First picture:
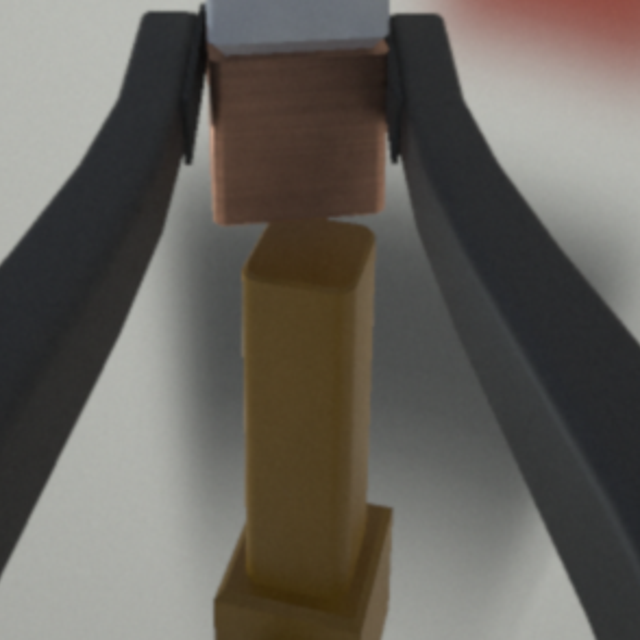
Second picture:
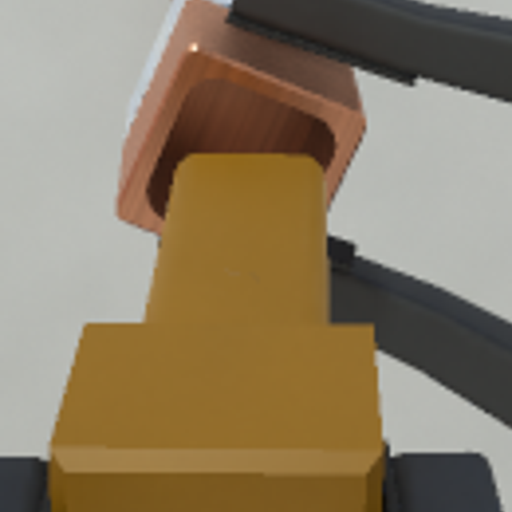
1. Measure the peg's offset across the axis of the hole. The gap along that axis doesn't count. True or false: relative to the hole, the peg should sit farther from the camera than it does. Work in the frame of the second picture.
False
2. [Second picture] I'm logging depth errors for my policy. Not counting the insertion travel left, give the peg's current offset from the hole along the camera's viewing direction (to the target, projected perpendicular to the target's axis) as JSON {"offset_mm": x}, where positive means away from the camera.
{"offset_mm": 2.4}
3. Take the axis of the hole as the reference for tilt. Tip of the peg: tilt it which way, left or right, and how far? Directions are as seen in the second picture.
2.8° to the left
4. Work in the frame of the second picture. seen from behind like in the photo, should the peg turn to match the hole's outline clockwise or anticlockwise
clockwise
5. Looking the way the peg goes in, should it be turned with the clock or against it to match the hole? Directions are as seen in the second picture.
With it
